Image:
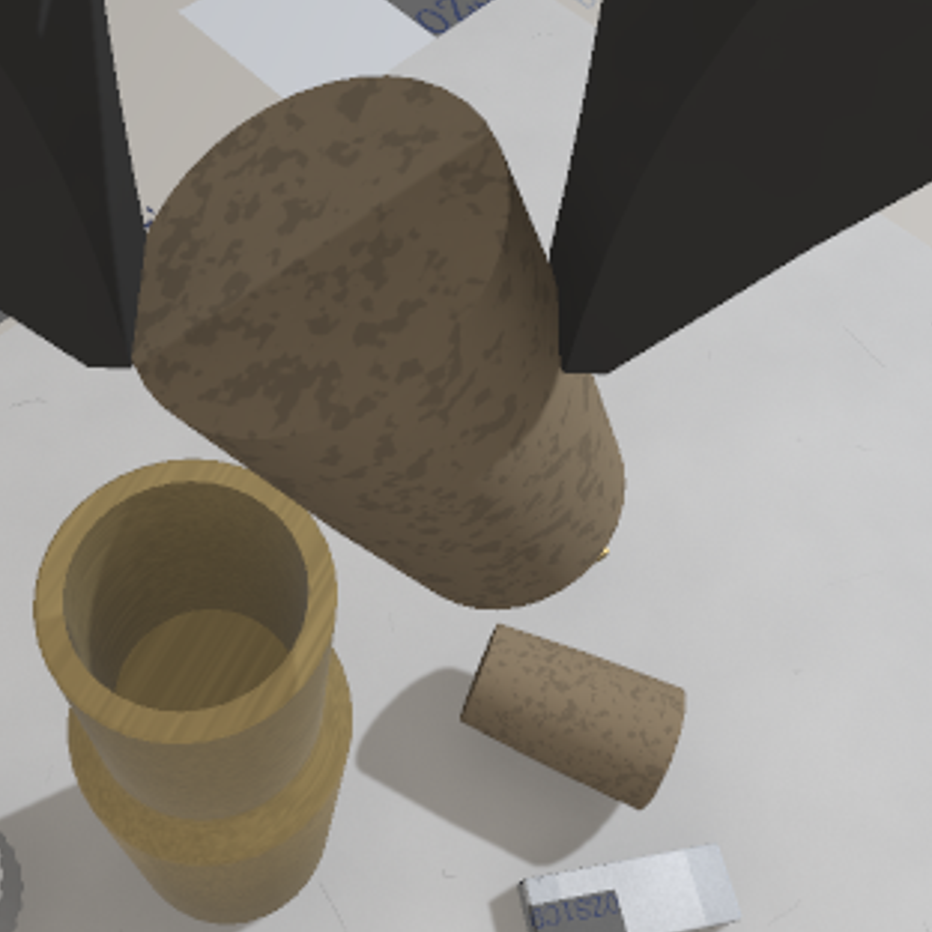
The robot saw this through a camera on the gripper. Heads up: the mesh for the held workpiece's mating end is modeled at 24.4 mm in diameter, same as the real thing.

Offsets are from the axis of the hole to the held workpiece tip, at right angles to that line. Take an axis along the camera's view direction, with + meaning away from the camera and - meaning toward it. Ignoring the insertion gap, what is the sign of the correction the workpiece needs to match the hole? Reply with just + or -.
-
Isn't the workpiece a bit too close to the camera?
No
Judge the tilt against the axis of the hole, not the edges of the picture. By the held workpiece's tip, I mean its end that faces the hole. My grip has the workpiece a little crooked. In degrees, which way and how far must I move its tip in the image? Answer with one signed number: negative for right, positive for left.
28°
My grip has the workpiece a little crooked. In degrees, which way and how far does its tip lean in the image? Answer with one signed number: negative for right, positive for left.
-28°
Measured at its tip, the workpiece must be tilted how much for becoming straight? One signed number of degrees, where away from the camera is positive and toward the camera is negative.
-5°
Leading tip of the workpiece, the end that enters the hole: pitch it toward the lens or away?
Toward the lens
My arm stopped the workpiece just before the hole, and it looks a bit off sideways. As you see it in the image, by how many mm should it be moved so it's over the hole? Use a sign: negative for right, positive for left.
+28.7 mm
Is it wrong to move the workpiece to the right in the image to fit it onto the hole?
Yes
